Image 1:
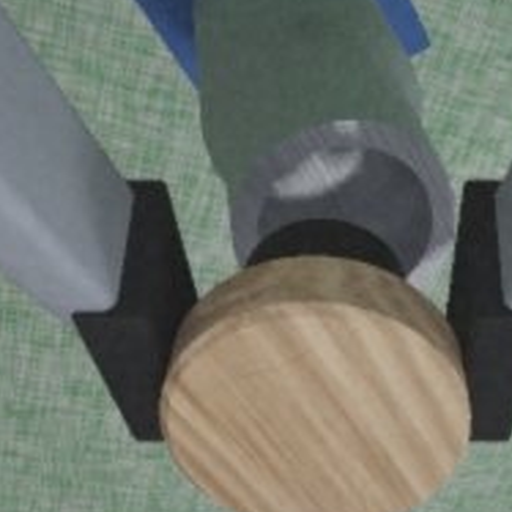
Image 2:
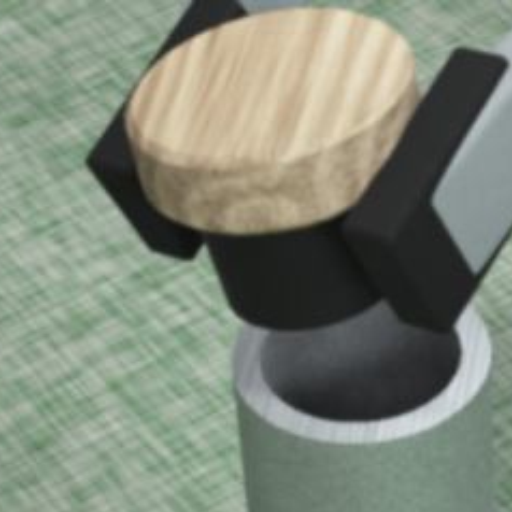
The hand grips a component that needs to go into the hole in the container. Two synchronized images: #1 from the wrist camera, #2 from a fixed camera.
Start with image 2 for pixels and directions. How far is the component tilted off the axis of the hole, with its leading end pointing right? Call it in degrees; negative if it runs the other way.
8

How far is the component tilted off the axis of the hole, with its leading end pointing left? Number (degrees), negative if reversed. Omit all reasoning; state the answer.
-8

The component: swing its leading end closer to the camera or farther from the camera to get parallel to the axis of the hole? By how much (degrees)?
farther, 6 deg

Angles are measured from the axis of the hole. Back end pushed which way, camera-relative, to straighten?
Toward the camera.

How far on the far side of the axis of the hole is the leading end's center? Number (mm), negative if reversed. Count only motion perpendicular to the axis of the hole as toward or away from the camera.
1.3

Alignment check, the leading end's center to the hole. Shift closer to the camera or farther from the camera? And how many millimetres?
closer, 1.3 mm

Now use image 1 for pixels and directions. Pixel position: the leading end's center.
(324, 292)

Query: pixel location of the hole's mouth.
(346, 230)

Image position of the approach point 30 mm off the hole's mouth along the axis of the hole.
(387, 368)

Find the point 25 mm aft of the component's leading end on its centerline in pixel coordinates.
(315, 427)

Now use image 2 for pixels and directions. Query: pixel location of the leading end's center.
(313, 277)

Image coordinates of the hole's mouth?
(360, 354)

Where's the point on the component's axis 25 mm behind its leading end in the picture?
(268, 90)

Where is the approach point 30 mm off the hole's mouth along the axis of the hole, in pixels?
(346, 147)

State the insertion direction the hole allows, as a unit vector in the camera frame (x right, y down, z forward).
[0.09, 0.71, 0.70]

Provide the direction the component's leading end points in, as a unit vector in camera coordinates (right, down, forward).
[0.22, 0.76, 0.61]

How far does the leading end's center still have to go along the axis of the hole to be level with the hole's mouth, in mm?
11.0 mm

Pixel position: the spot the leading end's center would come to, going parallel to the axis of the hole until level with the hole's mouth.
(319, 350)

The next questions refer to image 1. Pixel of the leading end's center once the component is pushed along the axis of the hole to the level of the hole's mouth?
(313, 247)
